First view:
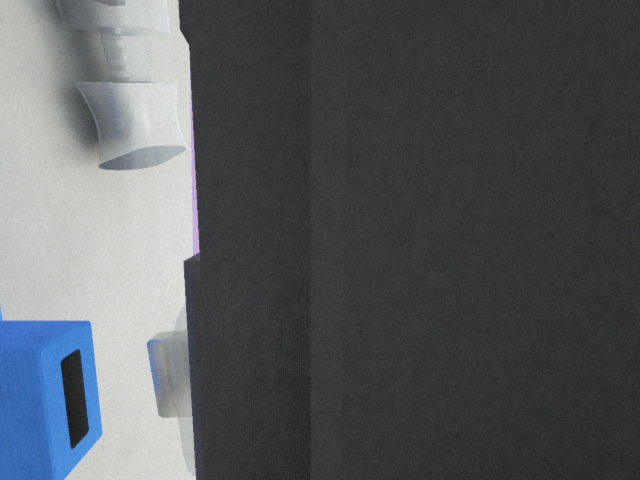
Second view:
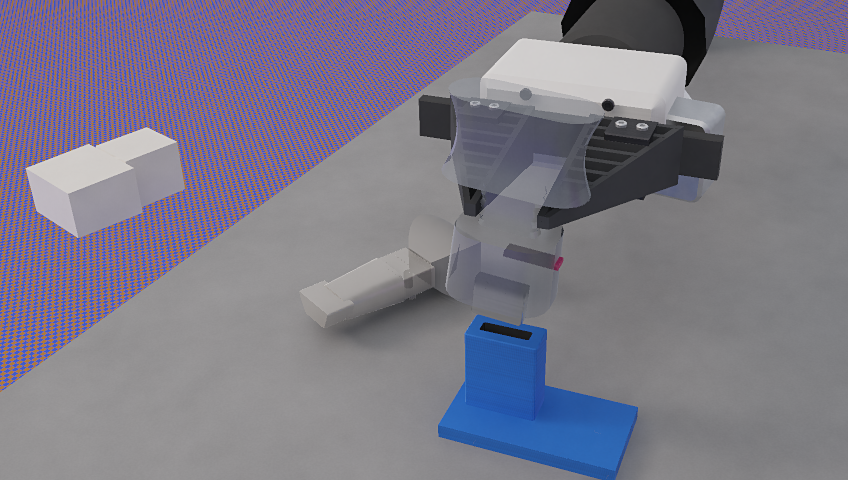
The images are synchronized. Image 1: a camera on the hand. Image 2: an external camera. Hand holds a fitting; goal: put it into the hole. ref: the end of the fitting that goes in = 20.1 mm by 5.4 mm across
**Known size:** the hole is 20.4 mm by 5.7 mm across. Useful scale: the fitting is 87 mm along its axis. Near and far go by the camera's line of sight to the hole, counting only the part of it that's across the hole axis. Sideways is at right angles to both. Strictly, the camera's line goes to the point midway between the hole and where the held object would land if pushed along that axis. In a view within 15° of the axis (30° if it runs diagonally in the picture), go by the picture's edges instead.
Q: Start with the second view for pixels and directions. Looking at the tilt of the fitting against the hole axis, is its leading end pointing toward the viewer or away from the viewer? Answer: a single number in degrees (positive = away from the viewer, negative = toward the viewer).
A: -1.1

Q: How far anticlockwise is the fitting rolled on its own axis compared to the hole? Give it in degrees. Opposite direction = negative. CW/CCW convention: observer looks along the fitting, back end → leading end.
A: -0.1

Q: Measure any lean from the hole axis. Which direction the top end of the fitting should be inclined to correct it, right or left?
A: It should be inclined to the left.

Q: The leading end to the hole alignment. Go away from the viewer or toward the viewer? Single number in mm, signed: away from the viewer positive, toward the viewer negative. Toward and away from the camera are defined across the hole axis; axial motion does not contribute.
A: 8.8

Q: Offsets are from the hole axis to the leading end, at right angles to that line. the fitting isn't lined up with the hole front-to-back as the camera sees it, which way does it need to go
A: back, away from the camera
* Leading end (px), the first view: (158, 374)
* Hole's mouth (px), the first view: (75, 398)
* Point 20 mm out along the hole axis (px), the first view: (169, 397)
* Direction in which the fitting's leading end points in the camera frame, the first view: [-1.00, 0.07, 0.04]
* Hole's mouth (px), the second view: (505, 331)
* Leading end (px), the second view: (497, 316)
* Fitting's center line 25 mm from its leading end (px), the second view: (505, 259)
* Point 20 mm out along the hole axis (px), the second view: (506, 288)
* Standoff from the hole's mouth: 13.2 mm
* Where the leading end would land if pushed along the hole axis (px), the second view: (497, 344)
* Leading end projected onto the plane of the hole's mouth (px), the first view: (103, 374)

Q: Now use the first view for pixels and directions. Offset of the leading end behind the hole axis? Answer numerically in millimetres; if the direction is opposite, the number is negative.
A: 8.0

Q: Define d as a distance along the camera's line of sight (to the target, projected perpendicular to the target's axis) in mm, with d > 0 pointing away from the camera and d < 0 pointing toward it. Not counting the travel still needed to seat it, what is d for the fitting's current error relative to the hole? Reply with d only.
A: 8.0

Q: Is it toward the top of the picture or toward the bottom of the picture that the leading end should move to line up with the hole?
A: Down

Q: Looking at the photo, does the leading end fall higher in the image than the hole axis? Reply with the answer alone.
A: Yes

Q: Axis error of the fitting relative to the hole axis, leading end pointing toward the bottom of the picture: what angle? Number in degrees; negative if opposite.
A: 2.6

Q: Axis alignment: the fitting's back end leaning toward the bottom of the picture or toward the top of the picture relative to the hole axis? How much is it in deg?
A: 2.6° up
